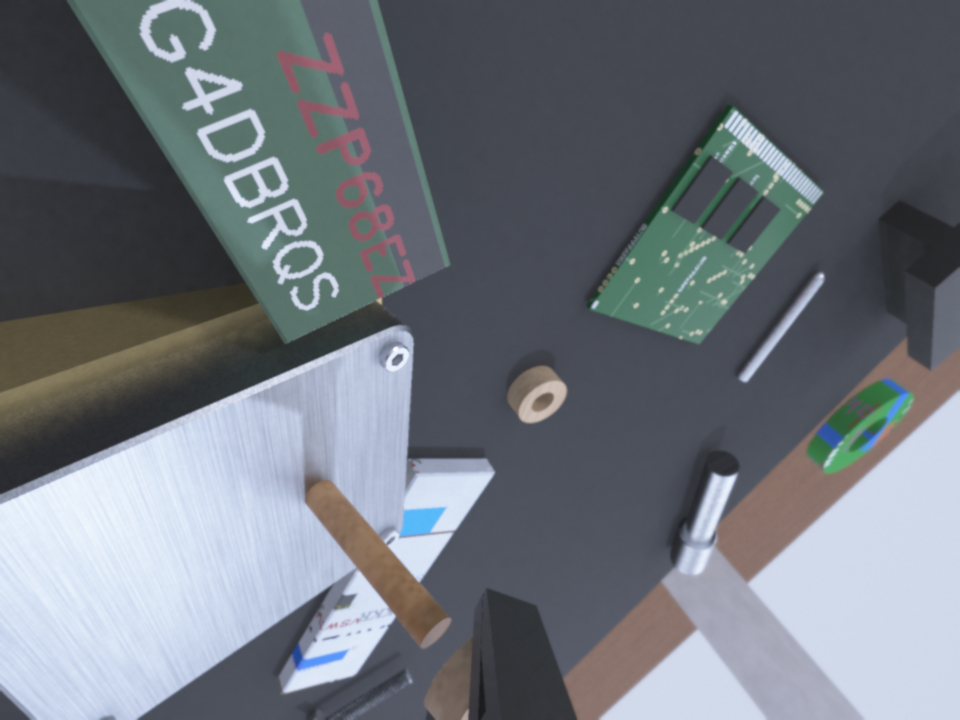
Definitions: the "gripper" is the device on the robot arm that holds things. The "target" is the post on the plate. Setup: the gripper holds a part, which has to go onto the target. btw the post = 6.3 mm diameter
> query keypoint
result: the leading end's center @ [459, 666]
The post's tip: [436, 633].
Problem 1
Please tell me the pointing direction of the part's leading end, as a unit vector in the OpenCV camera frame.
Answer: [-0.70, -0.49, 0.52]
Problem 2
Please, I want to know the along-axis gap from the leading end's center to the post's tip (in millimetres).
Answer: 6.4 mm
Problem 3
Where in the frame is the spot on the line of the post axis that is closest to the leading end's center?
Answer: [462, 665]
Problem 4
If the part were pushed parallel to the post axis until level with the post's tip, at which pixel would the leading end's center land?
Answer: [432, 634]
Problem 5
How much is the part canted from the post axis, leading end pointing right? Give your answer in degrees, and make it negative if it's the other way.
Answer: -2.4
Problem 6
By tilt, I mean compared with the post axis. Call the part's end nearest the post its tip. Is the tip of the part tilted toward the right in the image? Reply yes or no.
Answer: no
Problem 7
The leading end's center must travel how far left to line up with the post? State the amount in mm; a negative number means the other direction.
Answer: -0.5
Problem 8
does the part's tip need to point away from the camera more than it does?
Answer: no
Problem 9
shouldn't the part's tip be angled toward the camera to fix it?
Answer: yes
